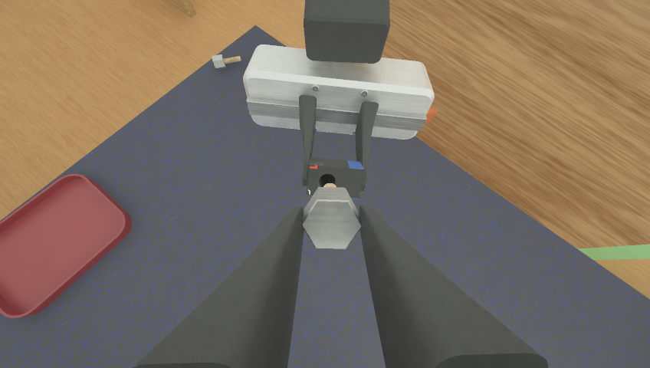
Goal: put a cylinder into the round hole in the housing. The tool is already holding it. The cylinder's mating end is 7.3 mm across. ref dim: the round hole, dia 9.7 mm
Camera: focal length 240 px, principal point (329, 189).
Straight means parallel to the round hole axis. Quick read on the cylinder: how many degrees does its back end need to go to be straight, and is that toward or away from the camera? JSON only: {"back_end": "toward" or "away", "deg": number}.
{"back_end": "away", "deg": 5}
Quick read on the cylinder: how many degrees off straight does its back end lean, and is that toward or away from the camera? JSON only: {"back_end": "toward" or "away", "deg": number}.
{"back_end": "toward", "deg": 5}
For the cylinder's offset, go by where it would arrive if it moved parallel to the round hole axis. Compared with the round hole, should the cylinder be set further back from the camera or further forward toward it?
Further back
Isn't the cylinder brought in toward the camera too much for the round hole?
Yes
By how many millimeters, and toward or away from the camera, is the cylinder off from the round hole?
1.4 mm toward the camera.
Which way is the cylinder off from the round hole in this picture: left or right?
right
